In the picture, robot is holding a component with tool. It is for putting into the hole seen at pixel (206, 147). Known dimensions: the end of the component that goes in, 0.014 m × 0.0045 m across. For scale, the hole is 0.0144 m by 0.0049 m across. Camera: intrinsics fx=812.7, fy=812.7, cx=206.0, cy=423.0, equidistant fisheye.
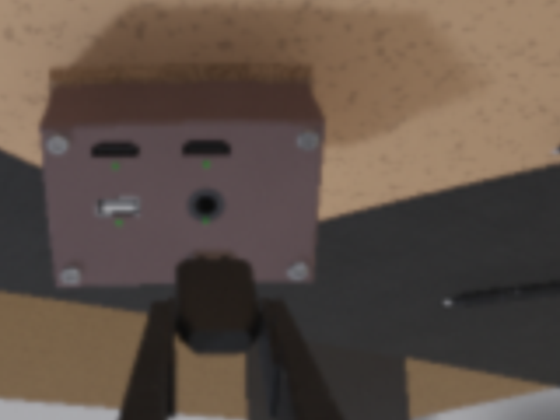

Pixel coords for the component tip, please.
(212, 256)

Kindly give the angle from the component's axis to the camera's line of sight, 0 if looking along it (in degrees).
30

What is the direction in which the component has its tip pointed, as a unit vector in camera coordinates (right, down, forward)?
[-0.04, -0.66, 0.75]

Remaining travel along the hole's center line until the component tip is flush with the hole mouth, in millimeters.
Unclear at this size: roughly 30 to 55 mm. A closer look would help.

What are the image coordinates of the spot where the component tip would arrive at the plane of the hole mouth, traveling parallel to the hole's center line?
(207, 200)

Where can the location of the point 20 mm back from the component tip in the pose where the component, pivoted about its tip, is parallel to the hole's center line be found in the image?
(215, 296)

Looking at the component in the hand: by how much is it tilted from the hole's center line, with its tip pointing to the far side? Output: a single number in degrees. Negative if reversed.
0

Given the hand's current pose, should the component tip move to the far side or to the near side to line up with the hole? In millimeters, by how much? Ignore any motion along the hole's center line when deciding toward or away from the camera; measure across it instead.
17.6 mm to the near side

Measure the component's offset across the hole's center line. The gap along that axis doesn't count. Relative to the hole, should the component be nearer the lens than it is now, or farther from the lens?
Nearer
